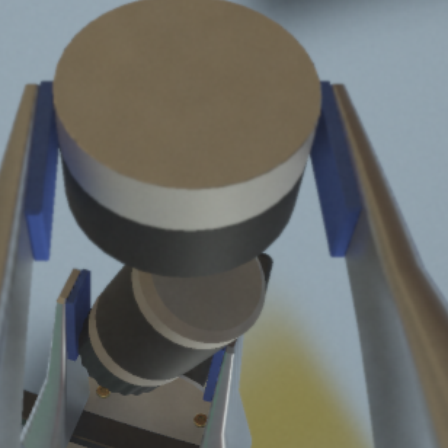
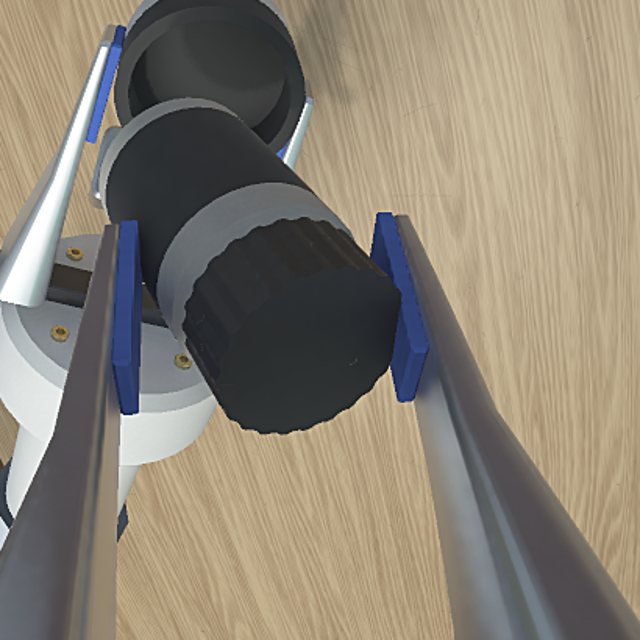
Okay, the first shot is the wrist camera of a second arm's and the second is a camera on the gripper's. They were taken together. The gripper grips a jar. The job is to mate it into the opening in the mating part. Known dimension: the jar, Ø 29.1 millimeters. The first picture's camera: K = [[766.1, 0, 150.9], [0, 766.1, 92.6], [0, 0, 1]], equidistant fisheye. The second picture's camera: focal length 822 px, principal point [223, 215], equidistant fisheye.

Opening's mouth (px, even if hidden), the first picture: [181, 175]
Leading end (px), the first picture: [207, 274]
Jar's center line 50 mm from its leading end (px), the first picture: [131, 342]
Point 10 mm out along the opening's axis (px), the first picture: [179, 208]
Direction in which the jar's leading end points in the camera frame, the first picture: [0.34, -0.56, -0.76]
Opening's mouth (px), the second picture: [209, 96]
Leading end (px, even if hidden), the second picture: [175, 169]
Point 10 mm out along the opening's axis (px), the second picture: [211, 117]
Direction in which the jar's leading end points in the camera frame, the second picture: [-0.38, -0.49, 0.78]
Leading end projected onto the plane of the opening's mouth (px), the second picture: [177, 94]
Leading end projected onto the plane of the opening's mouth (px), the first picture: [221, 182]
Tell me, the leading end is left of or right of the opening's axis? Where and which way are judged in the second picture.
Left
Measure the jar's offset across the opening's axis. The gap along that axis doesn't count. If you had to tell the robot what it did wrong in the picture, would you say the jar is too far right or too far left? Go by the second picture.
I'd say it's too far left.
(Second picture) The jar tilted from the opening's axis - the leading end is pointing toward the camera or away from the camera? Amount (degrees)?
Away, 1 degree
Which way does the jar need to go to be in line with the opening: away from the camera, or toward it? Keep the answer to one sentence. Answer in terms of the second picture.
It needs to go away from the camera.
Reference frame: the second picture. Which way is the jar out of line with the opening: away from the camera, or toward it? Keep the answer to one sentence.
It is out of line toward the camera.
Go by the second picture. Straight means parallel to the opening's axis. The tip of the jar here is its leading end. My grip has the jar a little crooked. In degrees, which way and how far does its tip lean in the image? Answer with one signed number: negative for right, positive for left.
20°
